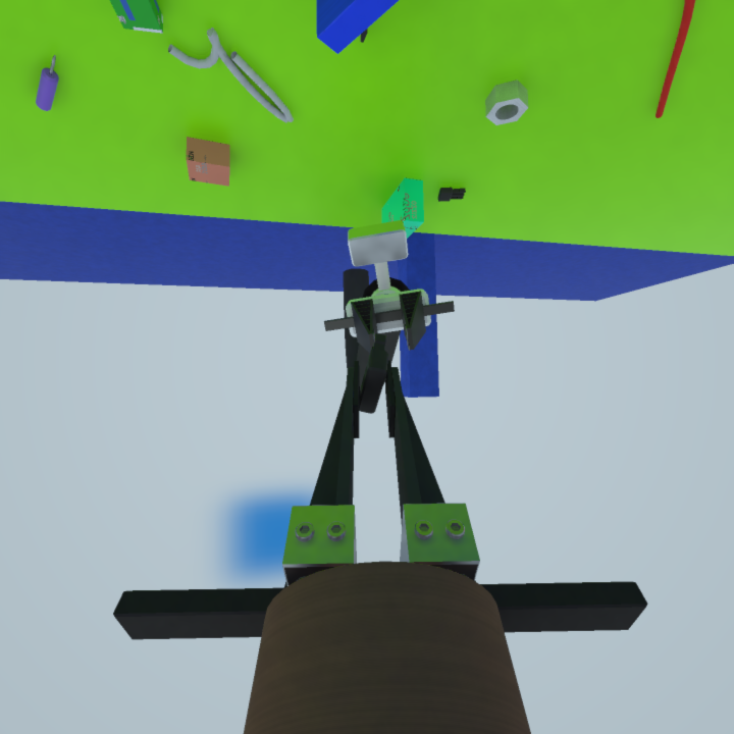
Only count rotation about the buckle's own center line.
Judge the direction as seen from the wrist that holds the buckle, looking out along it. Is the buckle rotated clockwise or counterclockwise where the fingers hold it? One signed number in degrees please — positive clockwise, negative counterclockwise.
13

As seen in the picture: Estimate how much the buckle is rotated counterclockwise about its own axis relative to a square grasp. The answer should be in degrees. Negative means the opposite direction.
-13

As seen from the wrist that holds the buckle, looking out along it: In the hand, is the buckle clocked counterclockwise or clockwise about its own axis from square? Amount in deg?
Clockwise, 13 degrees

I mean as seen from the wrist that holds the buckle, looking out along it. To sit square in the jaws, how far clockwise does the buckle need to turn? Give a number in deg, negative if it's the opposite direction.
-13
